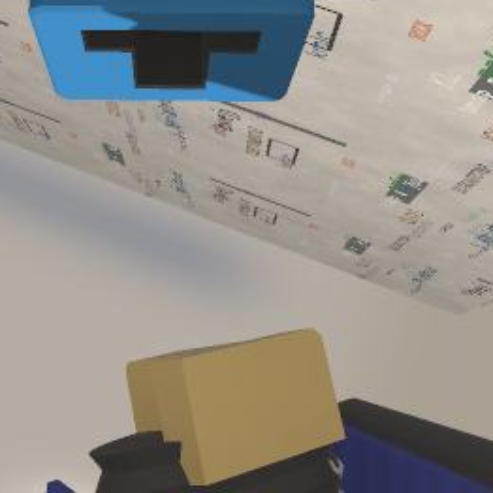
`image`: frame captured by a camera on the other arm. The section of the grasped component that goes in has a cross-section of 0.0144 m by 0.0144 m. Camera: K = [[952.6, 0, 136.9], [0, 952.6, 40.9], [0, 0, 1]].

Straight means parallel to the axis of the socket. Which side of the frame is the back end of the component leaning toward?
Right
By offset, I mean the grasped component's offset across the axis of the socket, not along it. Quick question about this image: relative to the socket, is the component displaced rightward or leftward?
It's displaced rightward.
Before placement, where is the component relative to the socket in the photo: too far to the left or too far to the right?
It's too far to the right.
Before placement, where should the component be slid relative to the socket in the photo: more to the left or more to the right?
It should be slid more to the left.
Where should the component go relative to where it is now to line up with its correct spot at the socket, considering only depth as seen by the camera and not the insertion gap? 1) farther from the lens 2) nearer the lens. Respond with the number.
2
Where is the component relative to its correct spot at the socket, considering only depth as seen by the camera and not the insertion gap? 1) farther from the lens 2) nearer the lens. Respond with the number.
1
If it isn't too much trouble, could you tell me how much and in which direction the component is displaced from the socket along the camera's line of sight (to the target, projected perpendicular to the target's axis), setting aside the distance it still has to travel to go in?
0.9 mm away from the camera
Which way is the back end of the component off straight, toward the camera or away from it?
Away from the camera, by 5.8°.
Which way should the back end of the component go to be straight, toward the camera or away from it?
Toward the camera, by 5.8°.
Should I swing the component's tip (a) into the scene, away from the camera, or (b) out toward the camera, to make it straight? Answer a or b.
a
